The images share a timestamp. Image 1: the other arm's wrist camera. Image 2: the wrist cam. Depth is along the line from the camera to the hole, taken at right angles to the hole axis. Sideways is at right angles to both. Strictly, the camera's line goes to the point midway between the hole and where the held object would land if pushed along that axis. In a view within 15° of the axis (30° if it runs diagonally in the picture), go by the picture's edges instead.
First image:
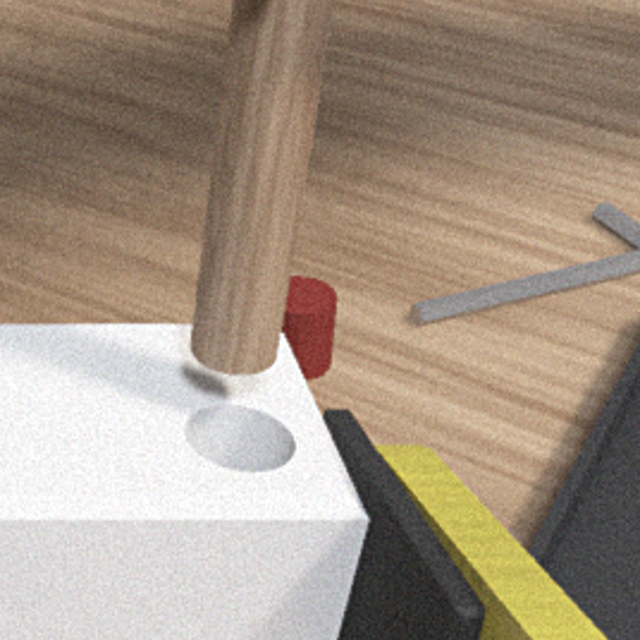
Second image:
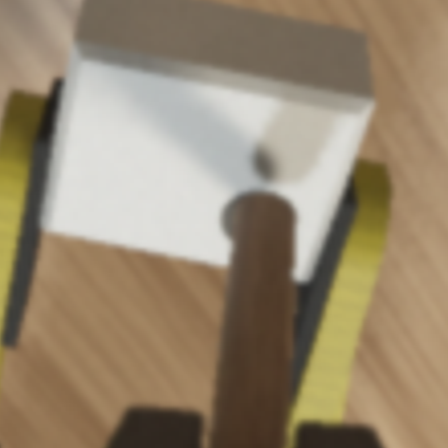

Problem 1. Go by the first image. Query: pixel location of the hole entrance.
(239, 437)

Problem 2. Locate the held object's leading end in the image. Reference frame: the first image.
(233, 350)

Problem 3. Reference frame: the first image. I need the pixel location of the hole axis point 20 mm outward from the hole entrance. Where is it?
(283, 226)

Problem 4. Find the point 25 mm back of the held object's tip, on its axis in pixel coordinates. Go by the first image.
(272, 72)

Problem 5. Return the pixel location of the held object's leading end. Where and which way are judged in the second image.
(265, 217)

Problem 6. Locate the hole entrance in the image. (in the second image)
(257, 221)

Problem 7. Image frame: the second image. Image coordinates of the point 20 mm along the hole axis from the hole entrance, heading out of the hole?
(255, 342)

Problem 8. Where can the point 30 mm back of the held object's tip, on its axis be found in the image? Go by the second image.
(249, 418)

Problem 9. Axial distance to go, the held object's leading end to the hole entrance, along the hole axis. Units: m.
0.005 m

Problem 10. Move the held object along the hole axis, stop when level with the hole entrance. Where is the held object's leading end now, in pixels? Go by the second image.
(266, 187)

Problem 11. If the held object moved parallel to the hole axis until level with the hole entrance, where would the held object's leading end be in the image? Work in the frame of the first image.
(223, 402)

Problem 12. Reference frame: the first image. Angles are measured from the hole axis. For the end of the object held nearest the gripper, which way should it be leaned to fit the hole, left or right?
right

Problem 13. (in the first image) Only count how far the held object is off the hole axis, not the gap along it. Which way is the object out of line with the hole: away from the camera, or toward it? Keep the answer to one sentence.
It is out of line away from the camera.

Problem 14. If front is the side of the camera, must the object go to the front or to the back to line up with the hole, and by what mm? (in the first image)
To the front, 4 mm.

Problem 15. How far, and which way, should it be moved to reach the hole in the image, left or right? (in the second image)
1 mm left

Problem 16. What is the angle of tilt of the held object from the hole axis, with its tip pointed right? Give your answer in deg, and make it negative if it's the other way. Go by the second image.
2

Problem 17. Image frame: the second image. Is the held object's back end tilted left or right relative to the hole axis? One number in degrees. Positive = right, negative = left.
-2
